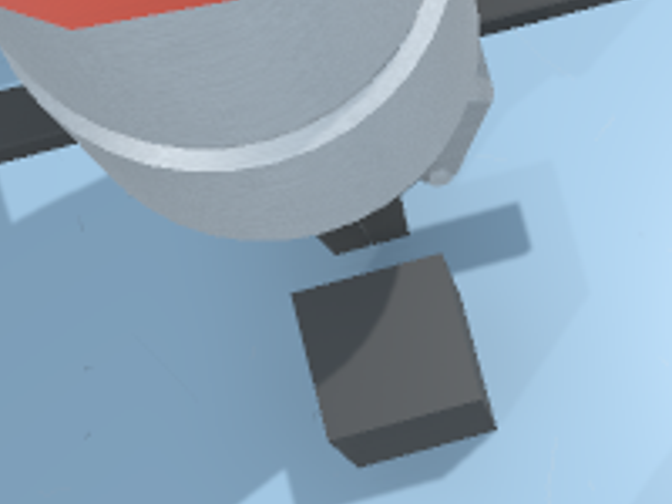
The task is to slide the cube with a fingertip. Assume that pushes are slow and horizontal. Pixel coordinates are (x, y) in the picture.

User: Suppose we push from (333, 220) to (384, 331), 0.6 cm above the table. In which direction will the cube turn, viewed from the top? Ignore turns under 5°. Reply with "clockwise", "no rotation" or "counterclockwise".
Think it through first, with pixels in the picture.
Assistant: In the picture, it goes mostly down.
The center of mass is at (398, 364). Projected to the push's height, it's at (405, 375).
The push's line passes through the center of mass.
Pushing down, through the center of mass, slides it with almost no turn.
Answer: no rotation
